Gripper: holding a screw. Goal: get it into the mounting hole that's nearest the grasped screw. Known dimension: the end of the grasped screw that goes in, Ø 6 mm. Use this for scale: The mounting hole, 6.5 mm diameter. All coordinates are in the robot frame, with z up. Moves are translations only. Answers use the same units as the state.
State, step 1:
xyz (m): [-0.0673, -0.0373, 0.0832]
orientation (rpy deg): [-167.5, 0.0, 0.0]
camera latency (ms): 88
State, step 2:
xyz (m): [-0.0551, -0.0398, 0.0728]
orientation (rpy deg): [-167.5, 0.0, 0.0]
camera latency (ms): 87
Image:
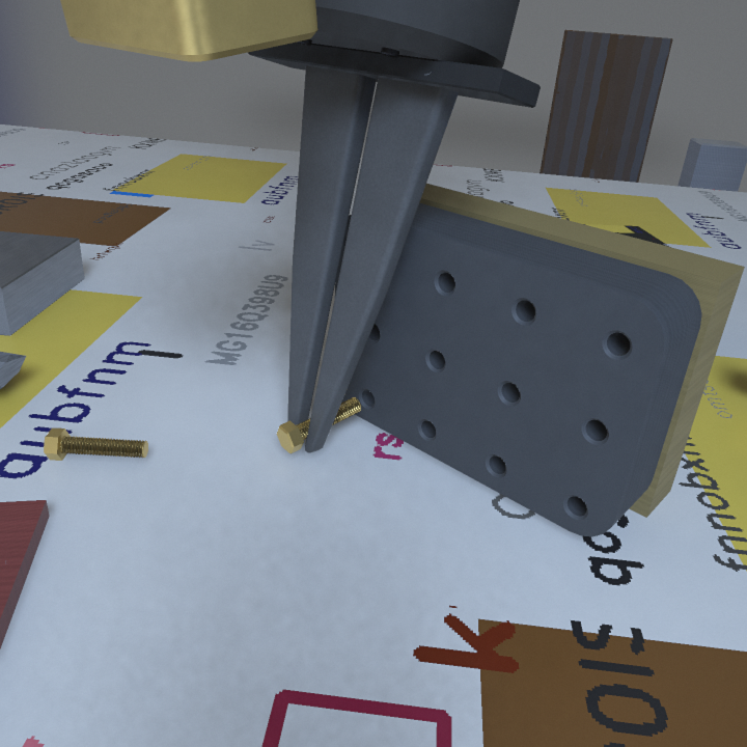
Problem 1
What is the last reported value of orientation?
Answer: [-167.5, 0.0, 0.0]
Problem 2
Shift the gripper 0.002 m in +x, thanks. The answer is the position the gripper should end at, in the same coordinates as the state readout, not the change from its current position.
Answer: [-0.0531, -0.0398, 0.0728]
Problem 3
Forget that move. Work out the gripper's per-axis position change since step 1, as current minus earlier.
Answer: [0.0122, -0.0025, -0.0104]
